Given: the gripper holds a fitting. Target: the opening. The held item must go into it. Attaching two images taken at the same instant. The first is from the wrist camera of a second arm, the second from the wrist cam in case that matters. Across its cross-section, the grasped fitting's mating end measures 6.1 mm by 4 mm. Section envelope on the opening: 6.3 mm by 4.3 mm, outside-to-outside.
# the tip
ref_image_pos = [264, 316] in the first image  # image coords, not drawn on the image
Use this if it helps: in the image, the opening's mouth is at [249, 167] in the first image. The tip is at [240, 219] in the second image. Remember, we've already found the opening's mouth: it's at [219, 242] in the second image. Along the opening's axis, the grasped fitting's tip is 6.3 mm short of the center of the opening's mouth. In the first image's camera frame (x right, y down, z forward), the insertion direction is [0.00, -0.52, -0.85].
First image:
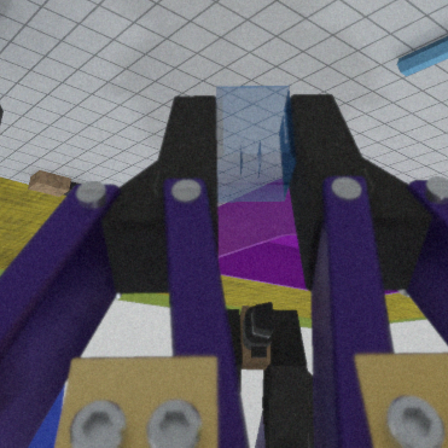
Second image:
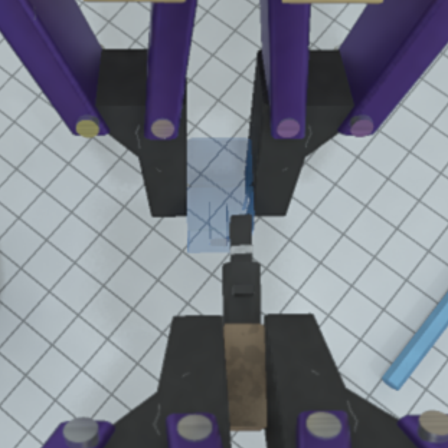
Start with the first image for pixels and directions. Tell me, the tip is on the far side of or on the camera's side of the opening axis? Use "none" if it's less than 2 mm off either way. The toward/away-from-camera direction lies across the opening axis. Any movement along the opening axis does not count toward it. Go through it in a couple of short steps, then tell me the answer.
The first image: tip at [264, 316], opening at [249, 167]
The second image: tip at [240, 219], opening at [219, 242]
Let g be the gap along the axis, d the offset away from the first image's camera, and s the offset to the right in the first image
s ≈ 10.0 mm
In the first image it looks 31.3 mm out along the axis: 0.4 g - 0.91 d + 0.09 s = 31.3
In the second image it looks -4.3 mm out along the axis: 0.95 g + 0.32 d - 0.06 s = -4.3
Solving: g = 6.4 mm, d = -30.6 mm
Final answer: Camera's side
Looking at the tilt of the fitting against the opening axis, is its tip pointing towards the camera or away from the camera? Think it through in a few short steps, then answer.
Tip at [264, 316]
30 mm back along its center line: [253, 338]
If it were straight, that would be at [255, 334]
The difference has a component of 3.8 px towards the camera
At about 4.09 px/mm, that's 3.8 / 4.09 = 0.9 mm
Its rear end leans asin(0.9 / 30) = 2° that way, so its tip points away from the camera
Final answer: Away
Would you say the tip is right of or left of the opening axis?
Right
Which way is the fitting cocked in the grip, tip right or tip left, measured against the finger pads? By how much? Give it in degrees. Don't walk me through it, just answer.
Right, 1°
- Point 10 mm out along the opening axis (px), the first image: [247, 182]
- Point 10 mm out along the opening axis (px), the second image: [220, 282]
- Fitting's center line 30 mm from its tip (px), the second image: [242, 374]
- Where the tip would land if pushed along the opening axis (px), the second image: [239, 189]
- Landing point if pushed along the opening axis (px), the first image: [266, 311]
